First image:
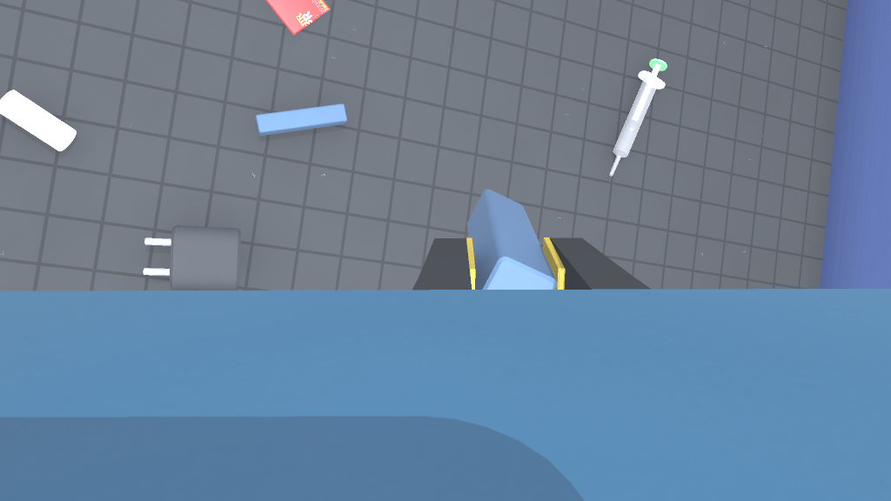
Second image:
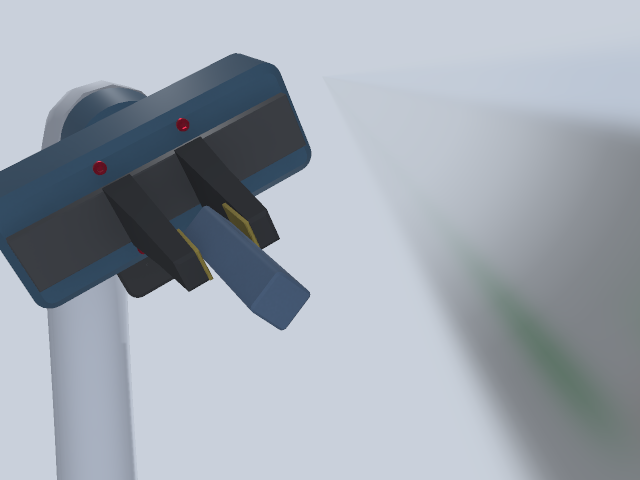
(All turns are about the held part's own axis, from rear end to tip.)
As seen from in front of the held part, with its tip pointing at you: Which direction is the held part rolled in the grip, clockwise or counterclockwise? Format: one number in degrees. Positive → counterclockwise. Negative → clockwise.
26
